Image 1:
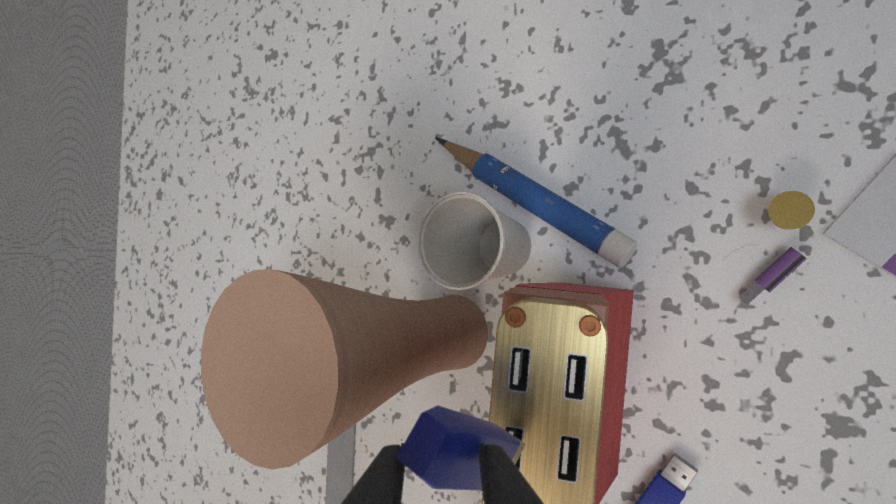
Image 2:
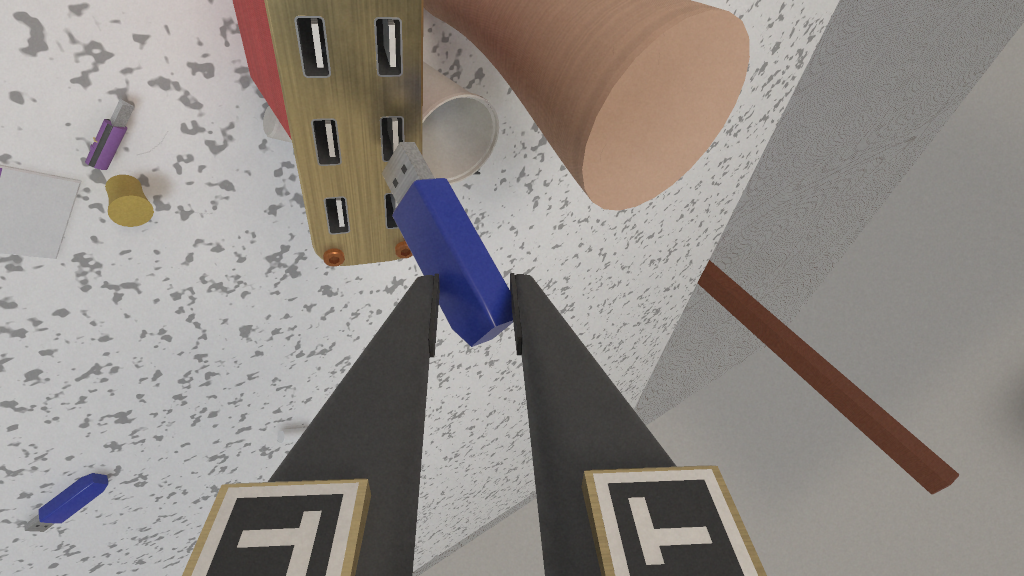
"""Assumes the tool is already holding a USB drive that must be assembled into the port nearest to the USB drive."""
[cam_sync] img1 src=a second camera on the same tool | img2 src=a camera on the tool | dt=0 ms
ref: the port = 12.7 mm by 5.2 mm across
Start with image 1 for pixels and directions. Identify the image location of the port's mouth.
[512, 448]

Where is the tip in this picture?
[509, 458]

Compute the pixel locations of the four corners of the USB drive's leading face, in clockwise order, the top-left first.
[513, 435], [526, 444], [505, 483], [492, 473]

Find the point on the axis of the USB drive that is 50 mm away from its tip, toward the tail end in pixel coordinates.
[424, 444]

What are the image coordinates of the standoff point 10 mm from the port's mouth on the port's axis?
[508, 461]

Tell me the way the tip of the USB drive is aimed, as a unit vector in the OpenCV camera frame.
[0.45, 0.38, 0.81]

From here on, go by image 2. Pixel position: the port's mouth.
[392, 139]

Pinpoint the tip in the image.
[397, 157]

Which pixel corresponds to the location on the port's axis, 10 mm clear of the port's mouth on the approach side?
[398, 161]

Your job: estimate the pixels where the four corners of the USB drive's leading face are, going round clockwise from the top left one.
[399, 141], [414, 141], [395, 172], [380, 173]

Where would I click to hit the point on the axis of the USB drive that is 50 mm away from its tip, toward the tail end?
[491, 329]

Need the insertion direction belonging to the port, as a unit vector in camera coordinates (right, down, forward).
[-0.29, -0.73, 0.62]

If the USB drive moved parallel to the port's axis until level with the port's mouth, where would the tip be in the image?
[392, 139]

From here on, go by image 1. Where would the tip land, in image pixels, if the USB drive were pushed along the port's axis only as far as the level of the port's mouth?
[512, 448]

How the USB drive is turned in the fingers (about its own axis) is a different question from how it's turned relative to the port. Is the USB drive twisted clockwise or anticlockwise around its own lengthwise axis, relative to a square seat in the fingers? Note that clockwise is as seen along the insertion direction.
Clockwise

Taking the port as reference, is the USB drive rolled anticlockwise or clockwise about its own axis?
Clockwise

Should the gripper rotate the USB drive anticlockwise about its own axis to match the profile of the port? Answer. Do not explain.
Yes

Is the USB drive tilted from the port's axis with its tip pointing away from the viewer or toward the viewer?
Away

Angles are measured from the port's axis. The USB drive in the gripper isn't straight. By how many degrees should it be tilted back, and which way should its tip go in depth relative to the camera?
17°, tip toward the camera

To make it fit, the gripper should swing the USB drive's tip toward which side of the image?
Left
